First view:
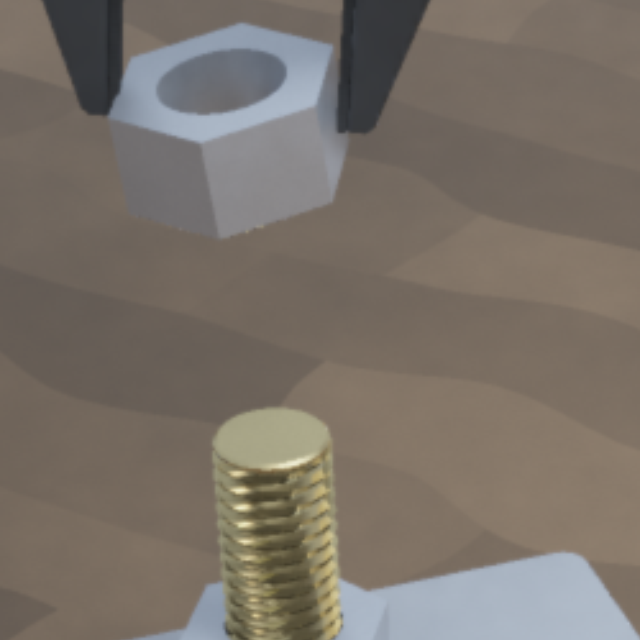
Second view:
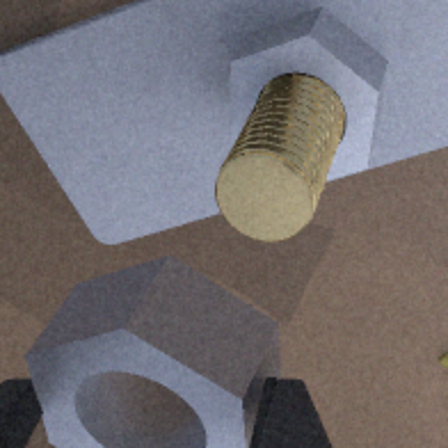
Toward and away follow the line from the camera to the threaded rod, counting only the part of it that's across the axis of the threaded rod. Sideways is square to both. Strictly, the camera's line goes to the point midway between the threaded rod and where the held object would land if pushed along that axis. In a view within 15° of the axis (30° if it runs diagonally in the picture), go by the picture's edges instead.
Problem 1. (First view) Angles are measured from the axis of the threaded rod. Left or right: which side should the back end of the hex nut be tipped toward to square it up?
Right
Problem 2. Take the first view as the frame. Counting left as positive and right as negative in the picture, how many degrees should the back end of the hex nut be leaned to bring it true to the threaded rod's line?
-6.0°
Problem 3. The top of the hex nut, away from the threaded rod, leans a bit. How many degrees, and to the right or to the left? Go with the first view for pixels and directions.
6.0° to the left
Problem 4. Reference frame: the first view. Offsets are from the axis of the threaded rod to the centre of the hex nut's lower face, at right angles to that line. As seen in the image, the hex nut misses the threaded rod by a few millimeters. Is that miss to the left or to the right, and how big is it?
To the left, 2 mm
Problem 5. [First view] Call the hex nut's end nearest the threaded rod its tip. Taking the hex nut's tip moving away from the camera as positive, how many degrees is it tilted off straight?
3.4°
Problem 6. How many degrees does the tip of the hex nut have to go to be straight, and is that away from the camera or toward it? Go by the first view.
3.4°, toward the camera
